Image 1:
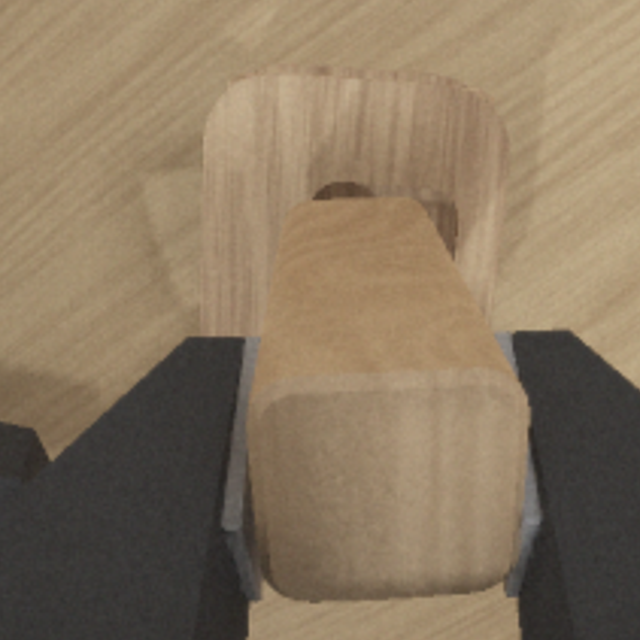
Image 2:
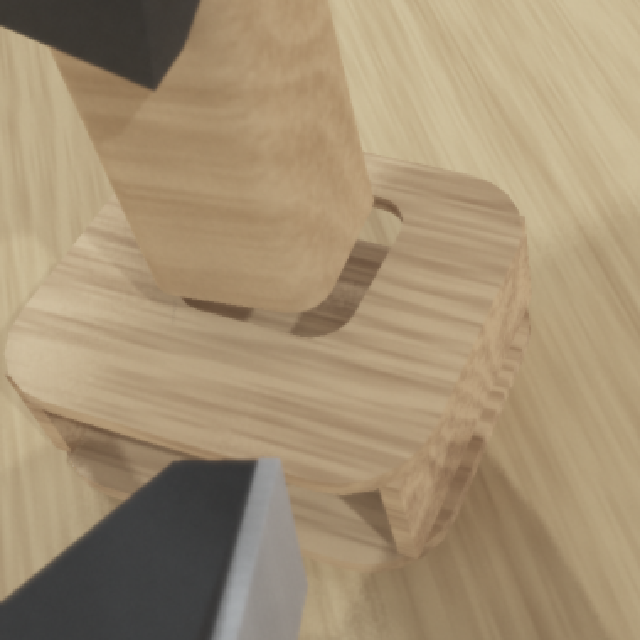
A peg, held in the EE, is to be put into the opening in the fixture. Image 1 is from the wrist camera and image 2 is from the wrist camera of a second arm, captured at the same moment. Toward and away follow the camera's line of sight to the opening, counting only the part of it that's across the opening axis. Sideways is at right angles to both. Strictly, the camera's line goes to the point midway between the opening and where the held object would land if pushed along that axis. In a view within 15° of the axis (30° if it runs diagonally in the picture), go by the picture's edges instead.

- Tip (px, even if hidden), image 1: [357, 268]
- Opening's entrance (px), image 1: [380, 257]
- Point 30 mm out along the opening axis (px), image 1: [384, 317]
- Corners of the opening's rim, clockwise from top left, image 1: [310, 179], [461, 190], [447, 330], [303, 321]
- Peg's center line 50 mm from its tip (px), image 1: [374, 386]
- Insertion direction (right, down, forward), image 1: [-0.01, -0.23, 0.97]
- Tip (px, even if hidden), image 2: [268, 241]
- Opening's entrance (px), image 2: [292, 251]
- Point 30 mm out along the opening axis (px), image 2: [243, 97]
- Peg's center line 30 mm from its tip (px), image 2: [211, 69]
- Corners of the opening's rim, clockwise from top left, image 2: [253, 168], [414, 204], [336, 346], [162, 300]
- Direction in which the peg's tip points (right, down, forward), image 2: [0.06, 0.69, 0.72]
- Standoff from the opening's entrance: 6.9 mm
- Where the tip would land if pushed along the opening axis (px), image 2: [279, 272]
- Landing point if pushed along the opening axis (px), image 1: [357, 256]
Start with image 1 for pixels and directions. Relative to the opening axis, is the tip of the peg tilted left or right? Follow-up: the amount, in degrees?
Left, 2.8°
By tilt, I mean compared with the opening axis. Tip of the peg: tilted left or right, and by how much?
Left by 2.8°
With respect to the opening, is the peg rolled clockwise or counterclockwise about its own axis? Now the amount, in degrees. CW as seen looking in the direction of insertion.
Counterclockwise, 5.4°
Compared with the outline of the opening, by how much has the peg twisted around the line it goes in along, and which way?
Anticlockwise, 5.4°.
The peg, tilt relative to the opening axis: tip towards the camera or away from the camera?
Away
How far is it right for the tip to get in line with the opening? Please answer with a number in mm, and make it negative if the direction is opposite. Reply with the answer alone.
4.3
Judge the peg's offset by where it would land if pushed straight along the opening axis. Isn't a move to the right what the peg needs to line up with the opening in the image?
Yes
